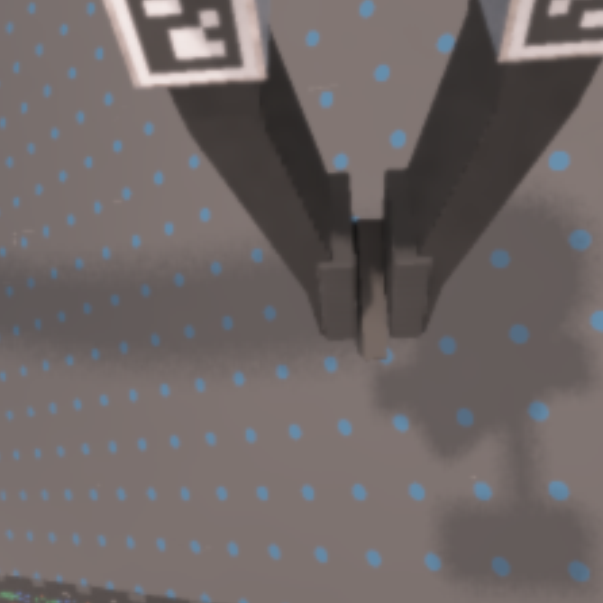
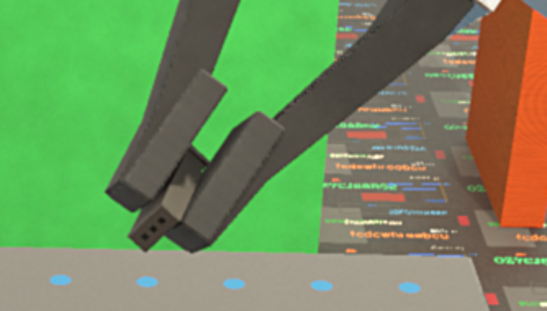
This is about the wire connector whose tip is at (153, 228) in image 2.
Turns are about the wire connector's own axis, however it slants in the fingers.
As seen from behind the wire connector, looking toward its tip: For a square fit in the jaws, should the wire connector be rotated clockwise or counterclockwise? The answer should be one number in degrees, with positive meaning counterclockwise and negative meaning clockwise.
-8

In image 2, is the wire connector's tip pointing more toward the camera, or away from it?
toward

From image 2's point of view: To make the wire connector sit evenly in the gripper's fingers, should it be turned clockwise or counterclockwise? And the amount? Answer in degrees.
8° counterclockwise
